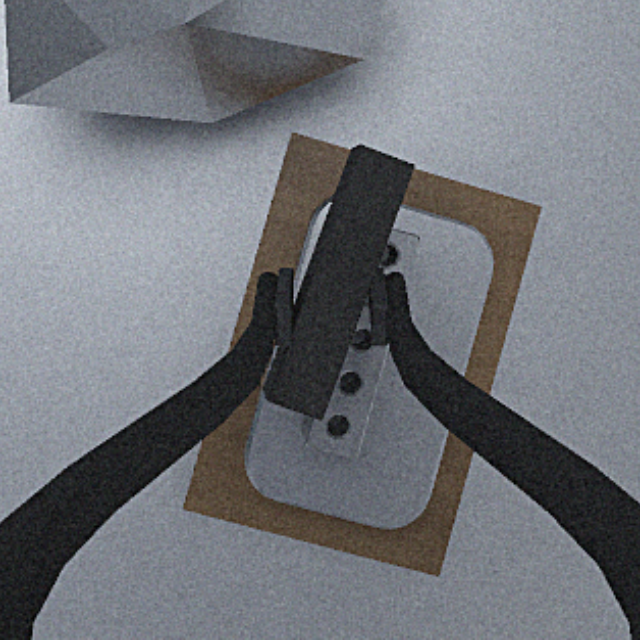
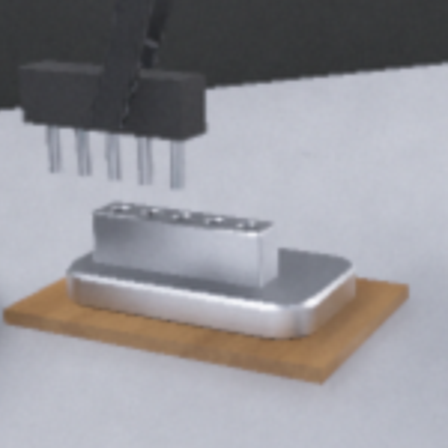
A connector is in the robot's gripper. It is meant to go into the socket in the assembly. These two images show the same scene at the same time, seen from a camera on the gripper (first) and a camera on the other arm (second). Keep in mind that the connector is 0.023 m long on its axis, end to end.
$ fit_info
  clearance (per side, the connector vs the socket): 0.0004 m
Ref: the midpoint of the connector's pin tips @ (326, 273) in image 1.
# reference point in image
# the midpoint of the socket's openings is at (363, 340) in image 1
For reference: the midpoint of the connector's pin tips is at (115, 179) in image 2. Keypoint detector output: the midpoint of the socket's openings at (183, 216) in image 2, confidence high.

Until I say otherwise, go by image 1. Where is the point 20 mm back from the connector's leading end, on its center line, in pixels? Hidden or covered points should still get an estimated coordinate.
(339, 280)
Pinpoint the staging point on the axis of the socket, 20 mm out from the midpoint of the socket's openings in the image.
(379, 355)
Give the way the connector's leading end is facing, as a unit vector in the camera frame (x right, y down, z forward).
[-0.11, 0.03, 0.99]
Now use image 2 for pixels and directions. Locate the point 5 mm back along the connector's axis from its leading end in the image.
(114, 156)
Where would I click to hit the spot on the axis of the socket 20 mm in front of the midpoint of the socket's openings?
(180, 127)
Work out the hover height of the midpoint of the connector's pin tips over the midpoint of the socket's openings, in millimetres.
10 mm
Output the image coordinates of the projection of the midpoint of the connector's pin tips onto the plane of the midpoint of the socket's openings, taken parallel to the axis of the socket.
(117, 224)
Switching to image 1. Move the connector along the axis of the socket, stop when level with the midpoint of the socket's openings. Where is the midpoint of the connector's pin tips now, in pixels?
(320, 270)
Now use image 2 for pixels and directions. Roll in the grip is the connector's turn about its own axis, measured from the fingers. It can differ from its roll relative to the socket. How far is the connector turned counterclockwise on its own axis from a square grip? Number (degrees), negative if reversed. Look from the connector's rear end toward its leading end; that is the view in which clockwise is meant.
-20.4
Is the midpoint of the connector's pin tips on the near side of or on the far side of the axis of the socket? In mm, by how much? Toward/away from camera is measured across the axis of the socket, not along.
Near side, 4 mm
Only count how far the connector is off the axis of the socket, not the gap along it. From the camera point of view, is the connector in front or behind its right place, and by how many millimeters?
In front, 4 mm
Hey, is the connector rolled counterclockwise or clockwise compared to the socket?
Clockwise
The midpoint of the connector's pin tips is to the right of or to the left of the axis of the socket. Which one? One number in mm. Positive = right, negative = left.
-14
